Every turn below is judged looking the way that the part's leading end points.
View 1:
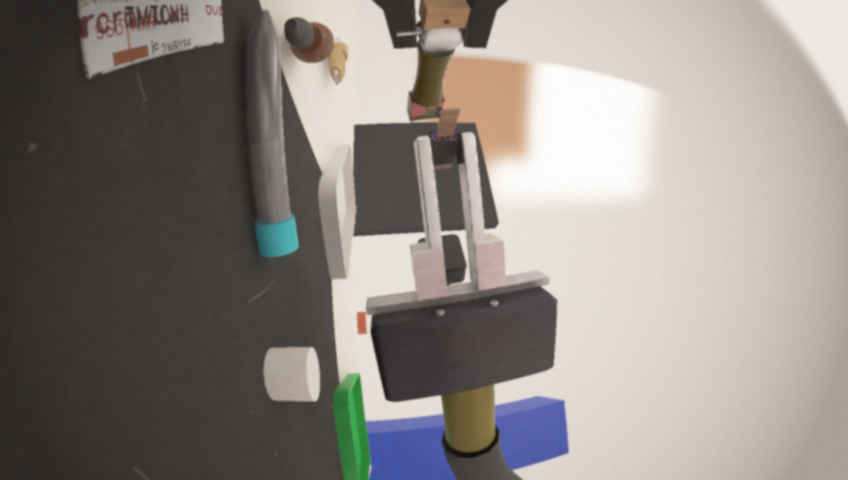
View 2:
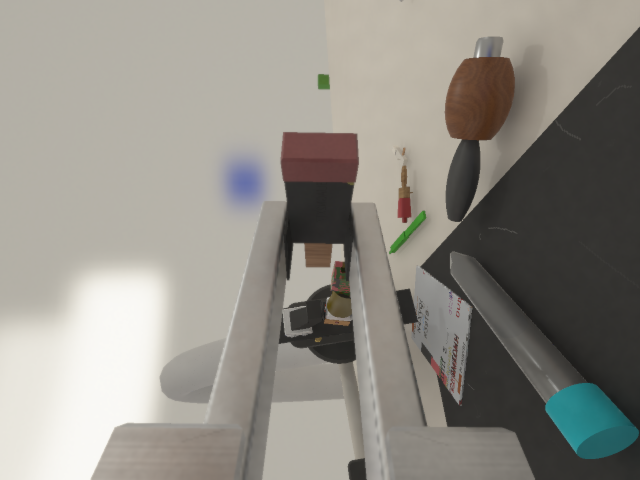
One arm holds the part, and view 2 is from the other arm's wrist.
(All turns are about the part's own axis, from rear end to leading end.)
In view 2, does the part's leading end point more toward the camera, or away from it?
toward
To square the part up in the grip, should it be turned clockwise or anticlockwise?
clockwise
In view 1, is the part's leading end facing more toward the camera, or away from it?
away
